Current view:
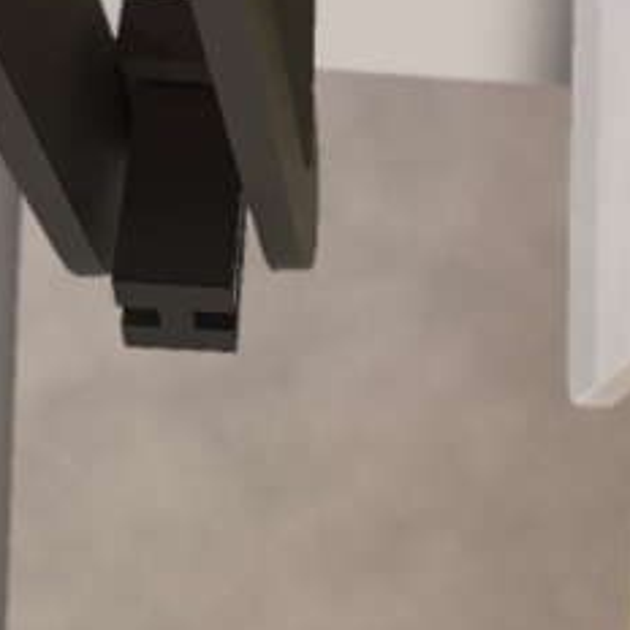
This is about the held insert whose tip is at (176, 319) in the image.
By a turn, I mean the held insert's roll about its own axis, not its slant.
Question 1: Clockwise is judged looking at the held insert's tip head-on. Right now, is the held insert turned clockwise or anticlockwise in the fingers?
Clockwise
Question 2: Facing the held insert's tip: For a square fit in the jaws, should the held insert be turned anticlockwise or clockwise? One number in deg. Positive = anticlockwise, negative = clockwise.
9
